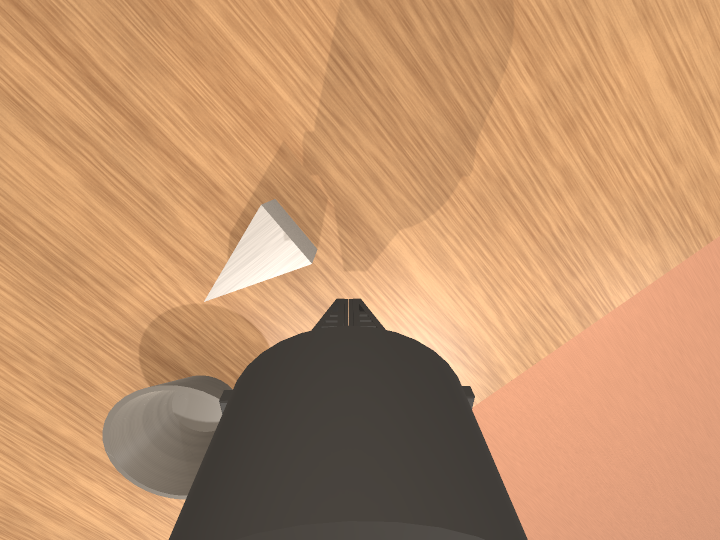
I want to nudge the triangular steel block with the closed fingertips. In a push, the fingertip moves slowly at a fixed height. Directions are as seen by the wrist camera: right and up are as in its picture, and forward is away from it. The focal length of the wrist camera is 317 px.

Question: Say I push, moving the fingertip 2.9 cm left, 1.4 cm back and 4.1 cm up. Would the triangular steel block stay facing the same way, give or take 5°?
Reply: No

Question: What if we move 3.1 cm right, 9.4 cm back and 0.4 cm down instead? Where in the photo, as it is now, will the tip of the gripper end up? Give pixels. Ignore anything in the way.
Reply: (444, 352)

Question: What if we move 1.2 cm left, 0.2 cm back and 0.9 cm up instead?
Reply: (327, 287)
